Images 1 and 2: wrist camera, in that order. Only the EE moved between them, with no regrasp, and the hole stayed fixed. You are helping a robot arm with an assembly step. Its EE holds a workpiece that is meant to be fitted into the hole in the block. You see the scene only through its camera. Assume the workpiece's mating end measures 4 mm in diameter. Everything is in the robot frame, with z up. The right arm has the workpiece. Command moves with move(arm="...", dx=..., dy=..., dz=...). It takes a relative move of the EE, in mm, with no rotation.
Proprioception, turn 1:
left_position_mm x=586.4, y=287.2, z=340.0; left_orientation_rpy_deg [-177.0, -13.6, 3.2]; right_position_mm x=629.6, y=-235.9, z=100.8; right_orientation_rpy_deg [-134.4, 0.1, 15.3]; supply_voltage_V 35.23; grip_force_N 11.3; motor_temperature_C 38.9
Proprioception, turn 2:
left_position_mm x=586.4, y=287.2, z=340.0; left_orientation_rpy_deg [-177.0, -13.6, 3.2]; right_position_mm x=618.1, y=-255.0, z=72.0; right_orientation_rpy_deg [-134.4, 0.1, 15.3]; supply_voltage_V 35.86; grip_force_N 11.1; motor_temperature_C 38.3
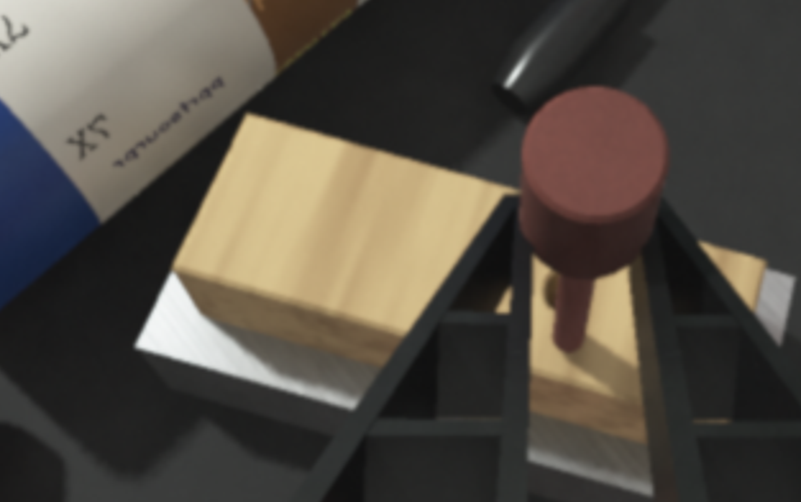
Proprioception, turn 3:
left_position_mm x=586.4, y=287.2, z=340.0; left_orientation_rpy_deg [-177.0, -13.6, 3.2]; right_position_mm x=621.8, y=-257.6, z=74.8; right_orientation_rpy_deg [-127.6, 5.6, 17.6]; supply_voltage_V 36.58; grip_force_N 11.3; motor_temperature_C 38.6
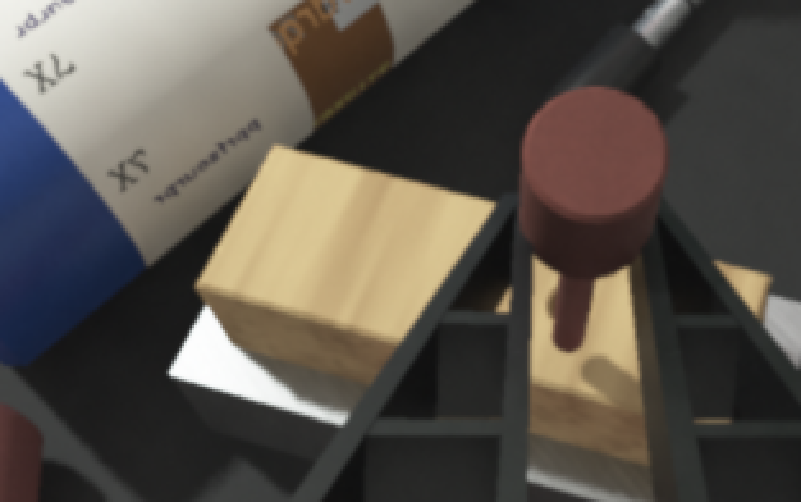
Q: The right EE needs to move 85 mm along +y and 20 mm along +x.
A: move(arm="right", dx=20.0, dy=85.0, dz=0.0)
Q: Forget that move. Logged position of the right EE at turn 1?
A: x=629.6, y=-235.9, z=100.8
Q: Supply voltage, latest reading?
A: 36.58 V
